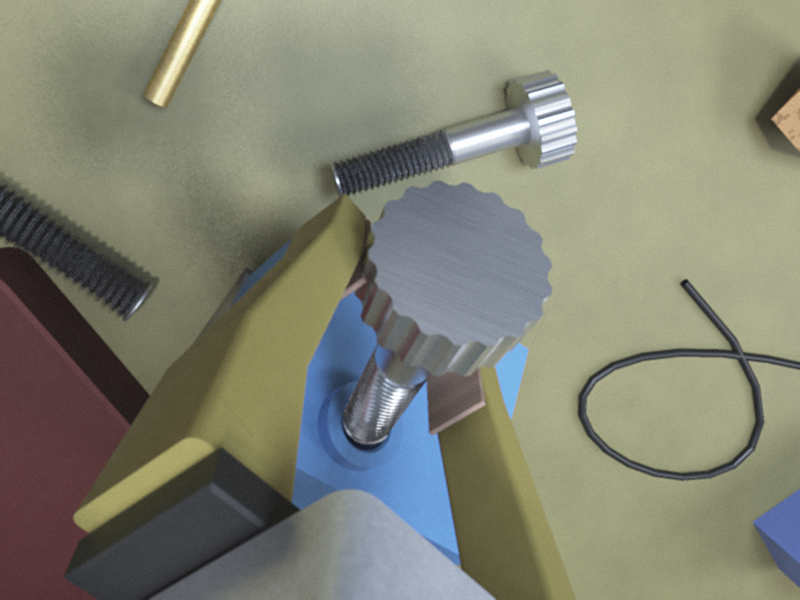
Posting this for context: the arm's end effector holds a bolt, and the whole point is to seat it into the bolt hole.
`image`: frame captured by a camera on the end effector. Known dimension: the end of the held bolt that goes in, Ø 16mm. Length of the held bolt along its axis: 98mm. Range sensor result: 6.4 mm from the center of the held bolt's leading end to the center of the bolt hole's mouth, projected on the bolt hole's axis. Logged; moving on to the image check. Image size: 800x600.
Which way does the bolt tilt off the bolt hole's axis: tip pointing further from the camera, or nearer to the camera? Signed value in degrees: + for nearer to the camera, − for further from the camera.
-16
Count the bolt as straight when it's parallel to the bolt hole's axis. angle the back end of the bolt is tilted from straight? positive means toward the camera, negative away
+16°
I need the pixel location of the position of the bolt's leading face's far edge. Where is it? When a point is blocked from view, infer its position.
[387, 411]
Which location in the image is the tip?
[367, 420]
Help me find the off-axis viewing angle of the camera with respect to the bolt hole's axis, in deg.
33°
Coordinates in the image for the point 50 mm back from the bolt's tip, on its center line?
[405, 356]
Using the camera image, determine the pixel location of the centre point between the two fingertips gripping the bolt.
[399, 296]
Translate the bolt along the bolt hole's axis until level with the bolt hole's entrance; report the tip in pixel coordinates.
[356, 424]
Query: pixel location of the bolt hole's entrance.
[366, 423]
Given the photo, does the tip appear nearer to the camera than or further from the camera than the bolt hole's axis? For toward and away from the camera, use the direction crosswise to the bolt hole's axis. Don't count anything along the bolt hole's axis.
nearer
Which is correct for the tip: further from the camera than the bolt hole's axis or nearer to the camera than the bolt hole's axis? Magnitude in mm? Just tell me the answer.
nearer, 4 mm
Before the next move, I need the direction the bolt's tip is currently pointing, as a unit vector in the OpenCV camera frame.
[-0.23, 0.46, 0.86]
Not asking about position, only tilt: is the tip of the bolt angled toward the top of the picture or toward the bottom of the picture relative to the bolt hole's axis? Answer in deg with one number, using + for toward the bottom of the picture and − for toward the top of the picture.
14
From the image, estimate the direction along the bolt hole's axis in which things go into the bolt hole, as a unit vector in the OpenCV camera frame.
[-0.55, 0.32, 0.77]
